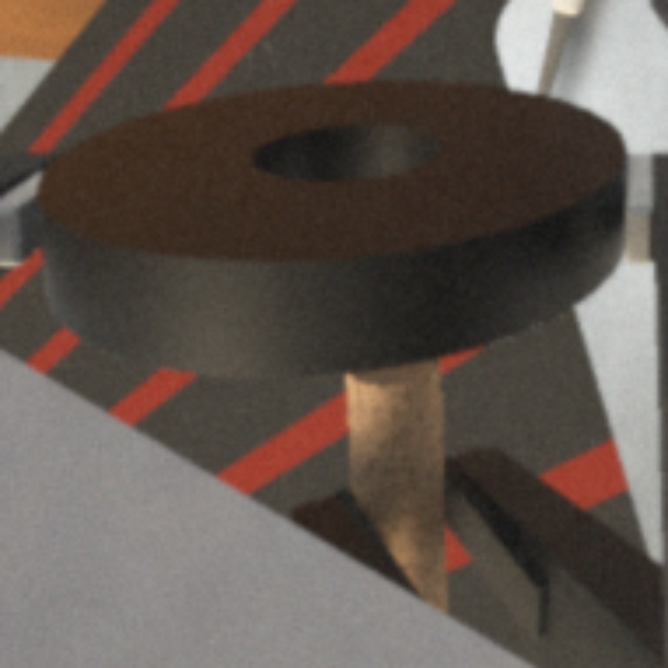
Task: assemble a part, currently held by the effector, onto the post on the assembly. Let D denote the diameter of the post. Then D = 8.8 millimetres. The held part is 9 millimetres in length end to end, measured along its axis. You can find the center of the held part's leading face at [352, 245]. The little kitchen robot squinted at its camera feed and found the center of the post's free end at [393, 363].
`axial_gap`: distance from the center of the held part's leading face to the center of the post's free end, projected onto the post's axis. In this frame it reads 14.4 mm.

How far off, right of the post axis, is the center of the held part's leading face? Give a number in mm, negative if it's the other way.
-3.3
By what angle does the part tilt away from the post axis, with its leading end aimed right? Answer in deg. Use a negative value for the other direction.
0.0
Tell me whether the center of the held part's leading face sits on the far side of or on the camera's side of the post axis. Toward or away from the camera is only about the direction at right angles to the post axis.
Camera's side
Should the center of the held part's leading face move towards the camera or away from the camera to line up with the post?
Away
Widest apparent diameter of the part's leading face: 580 px
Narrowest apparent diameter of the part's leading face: 214 px
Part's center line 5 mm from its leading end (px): [350, 192]
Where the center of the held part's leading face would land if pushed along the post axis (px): [358, 395]
